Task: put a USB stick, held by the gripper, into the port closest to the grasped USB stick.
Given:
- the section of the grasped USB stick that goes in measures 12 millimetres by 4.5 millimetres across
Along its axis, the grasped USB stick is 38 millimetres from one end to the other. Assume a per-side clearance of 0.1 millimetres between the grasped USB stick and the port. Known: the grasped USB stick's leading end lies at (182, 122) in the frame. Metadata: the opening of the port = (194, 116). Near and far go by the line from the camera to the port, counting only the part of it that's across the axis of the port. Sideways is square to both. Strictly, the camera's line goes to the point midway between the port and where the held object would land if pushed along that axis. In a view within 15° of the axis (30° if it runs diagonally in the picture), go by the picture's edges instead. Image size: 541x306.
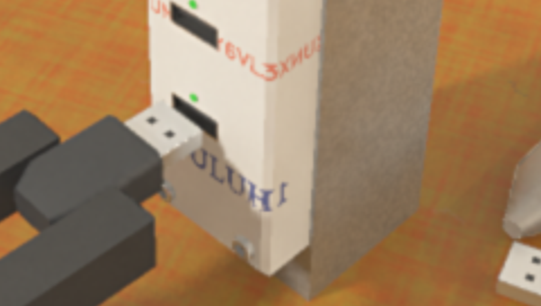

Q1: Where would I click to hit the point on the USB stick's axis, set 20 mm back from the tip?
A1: (105, 170)

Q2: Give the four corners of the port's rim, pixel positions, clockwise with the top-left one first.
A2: (172, 93), (217, 122), (217, 140), (173, 110)

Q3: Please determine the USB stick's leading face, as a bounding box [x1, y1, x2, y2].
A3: [162, 99, 202, 146]

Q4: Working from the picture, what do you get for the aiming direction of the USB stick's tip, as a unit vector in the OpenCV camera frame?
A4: [0.79, -0.39, 0.47]

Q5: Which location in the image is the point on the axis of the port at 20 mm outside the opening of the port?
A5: (122, 166)

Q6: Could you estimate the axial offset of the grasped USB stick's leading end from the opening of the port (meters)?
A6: 0.003

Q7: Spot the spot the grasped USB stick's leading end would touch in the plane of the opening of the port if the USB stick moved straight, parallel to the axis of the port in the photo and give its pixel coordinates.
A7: (192, 115)

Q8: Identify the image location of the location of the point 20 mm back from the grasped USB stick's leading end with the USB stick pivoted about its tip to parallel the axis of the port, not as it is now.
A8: (109, 172)

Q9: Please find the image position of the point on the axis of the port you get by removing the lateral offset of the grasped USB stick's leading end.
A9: (185, 123)

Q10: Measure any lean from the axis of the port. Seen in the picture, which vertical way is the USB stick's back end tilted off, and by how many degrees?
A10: Up, 2°

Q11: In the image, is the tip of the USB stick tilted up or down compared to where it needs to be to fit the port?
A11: down

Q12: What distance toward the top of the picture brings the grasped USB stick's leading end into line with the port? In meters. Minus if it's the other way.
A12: 0.000

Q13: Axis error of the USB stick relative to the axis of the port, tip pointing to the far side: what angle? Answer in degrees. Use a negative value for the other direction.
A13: -3

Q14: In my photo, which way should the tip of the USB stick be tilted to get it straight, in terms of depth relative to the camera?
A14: Away from the camera
